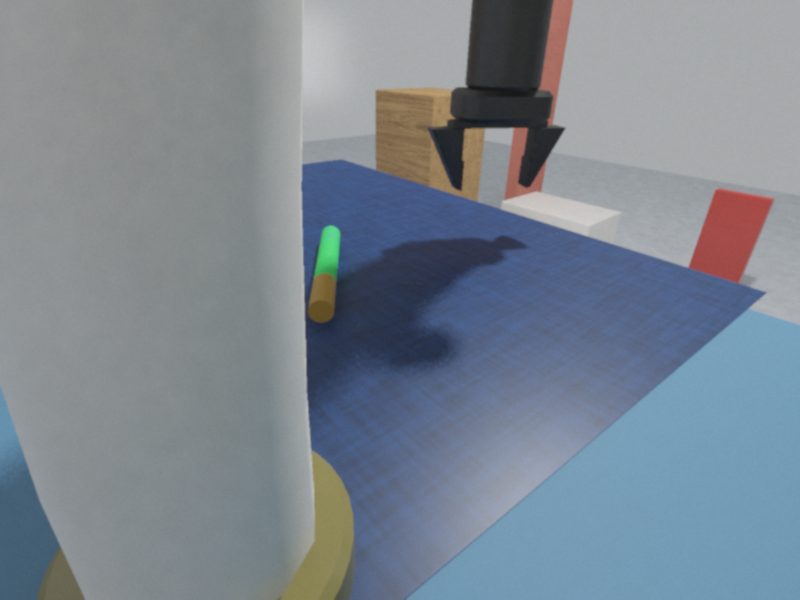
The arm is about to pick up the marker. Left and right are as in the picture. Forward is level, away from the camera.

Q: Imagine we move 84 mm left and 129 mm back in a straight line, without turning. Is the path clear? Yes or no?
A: Yes
